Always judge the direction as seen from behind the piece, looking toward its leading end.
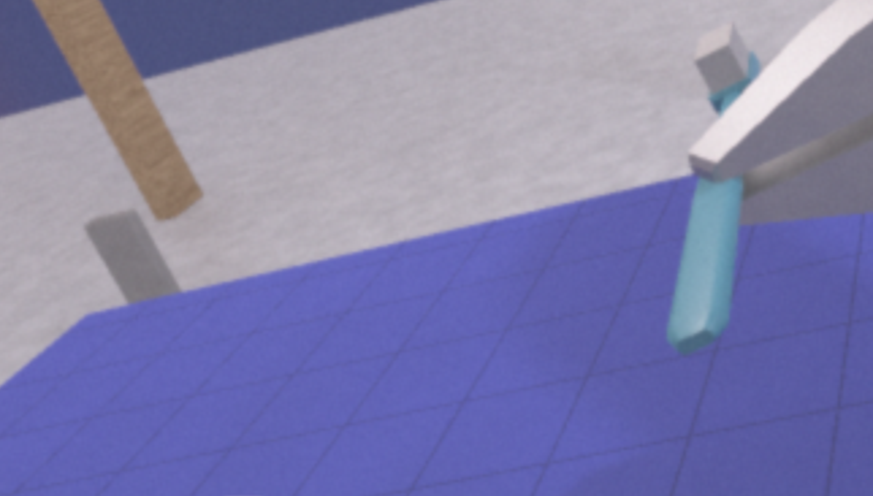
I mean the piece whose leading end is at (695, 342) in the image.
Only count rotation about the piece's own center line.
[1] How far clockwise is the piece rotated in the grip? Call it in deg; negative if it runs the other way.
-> 10
